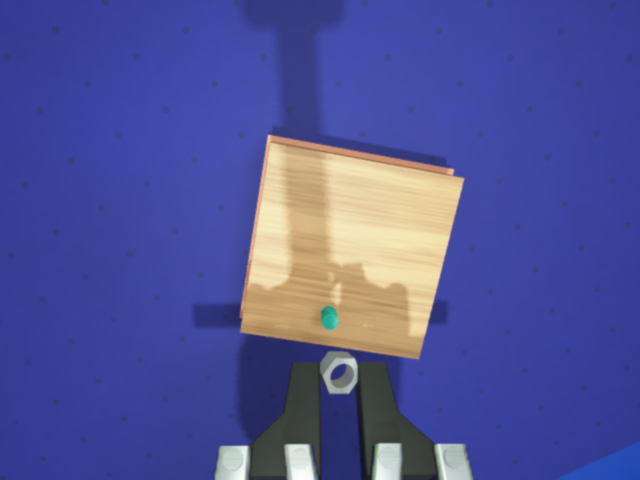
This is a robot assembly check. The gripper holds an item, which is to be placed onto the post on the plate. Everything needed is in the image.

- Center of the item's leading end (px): x=334, y=368
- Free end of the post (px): x=330, y=322
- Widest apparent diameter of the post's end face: 16 px
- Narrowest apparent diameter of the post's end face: 15 px
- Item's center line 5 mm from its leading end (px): x=342, y=375
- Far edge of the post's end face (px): x=331, y=330
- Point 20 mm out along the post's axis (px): x=335, y=348
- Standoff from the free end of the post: 36.9 mm
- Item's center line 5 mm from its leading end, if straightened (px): x=336, y=377
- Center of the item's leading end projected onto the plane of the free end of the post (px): x=326, y=316

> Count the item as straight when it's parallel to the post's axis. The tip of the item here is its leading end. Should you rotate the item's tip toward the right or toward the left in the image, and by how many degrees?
Toward the right, 18°

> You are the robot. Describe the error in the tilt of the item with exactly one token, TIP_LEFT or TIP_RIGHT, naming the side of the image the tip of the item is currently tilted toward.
TIP_LEFT

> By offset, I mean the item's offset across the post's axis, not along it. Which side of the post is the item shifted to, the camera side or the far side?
The camera side, 2.7 mm.

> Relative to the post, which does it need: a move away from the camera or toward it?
away

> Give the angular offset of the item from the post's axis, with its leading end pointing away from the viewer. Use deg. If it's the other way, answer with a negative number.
+1
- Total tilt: 18 degrees
